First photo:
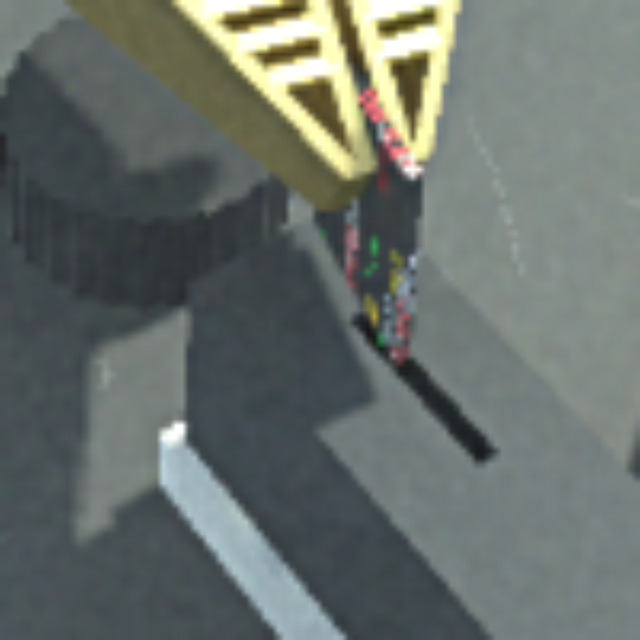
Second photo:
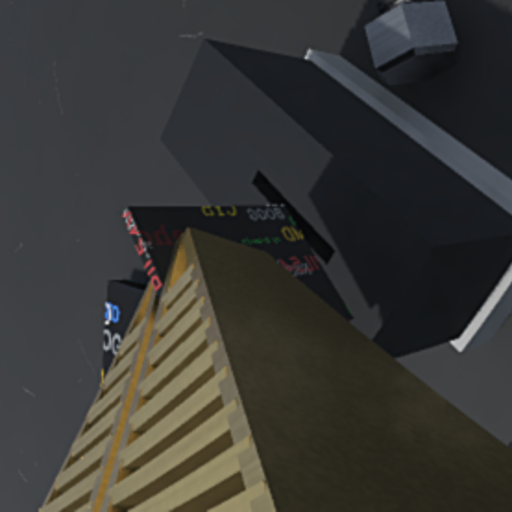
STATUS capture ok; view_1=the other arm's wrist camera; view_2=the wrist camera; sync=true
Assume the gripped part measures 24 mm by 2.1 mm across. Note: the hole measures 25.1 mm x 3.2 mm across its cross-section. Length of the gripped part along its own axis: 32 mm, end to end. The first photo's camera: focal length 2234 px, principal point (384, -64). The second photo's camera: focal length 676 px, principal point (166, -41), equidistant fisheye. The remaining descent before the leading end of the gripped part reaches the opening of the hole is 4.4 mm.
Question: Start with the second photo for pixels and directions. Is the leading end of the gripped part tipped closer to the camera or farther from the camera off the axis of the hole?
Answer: Farther
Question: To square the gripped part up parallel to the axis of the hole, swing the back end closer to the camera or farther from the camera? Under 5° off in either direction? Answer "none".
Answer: none
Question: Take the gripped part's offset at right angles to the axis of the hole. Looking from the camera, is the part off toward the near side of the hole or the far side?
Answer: Near side
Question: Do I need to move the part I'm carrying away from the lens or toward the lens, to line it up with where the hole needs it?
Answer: I need to move it away from the lens.
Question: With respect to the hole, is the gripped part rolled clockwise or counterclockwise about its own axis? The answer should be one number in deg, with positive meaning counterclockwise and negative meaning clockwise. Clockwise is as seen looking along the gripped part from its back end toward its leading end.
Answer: -14
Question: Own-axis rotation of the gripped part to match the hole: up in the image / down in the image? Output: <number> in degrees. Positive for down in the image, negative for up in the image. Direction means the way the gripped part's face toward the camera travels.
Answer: -14
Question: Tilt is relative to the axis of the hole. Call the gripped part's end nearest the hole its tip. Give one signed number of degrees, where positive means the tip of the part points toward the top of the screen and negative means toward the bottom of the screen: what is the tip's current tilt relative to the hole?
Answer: 2
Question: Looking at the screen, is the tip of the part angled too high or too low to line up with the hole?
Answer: Too high
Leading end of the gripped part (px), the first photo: (359, 288)
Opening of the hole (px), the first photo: (422, 385)
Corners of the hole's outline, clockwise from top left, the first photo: (347, 320), (368, 308), (500, 452), (479, 466)
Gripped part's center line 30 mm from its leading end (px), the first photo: (369, 115)
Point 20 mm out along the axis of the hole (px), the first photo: (439, 282)
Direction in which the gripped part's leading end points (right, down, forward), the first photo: [-0.04, 0.75, 0.66]
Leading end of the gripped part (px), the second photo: (314, 262)
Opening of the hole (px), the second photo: (290, 214)
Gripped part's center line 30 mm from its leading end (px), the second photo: (167, 278)
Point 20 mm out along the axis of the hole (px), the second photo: (201, 214)
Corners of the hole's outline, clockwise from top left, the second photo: (258, 169), (335, 250), (327, 265), (251, 182)
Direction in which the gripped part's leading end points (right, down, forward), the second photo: [0.80, 0.22, 0.56]
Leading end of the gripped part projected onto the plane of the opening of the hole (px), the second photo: (332, 261)
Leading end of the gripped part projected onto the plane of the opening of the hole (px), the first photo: (357, 310)
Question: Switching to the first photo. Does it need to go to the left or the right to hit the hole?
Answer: right
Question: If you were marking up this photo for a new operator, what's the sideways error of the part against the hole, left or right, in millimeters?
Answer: Left, 9 mm
